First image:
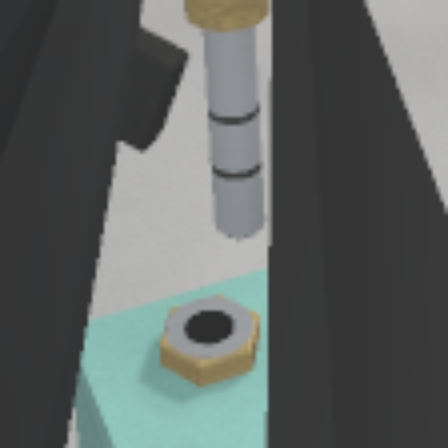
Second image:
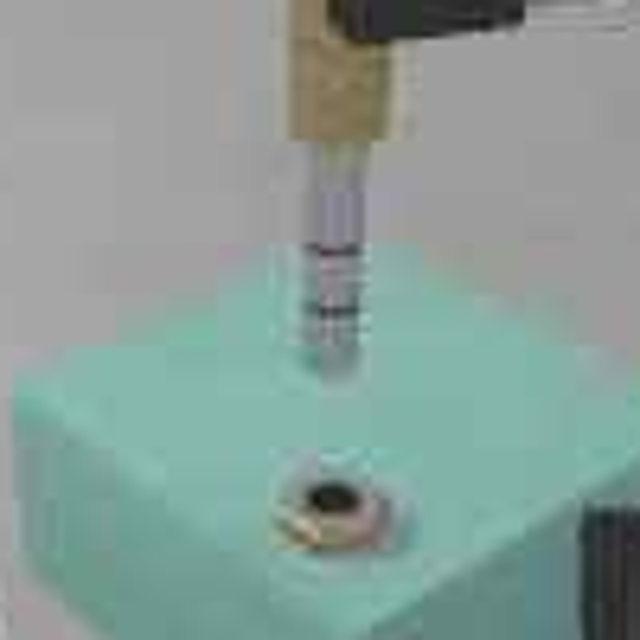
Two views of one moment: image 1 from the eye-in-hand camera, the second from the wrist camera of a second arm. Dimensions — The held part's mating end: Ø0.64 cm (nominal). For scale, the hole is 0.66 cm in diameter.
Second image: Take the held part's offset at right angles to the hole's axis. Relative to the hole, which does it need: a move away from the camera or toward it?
toward
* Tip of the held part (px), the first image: [240, 228]
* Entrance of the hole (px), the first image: [209, 327]
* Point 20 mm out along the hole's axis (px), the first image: [200, 190]
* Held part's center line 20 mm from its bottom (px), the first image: [232, 85]
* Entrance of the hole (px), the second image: [333, 499]
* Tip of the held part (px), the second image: [329, 369]
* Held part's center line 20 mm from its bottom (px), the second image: [334, 213]
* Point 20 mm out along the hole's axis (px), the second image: [338, 356]
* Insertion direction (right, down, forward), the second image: [-0.03, 0.81, 0.59]
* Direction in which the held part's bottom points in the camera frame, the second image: [-0.03, 0.81, 0.59]
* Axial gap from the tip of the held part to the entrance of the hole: 15 mm
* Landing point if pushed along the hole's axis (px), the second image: [325, 474]
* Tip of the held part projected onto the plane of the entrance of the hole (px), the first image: [246, 330]

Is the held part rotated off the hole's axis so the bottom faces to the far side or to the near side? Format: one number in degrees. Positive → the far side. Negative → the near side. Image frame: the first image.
0
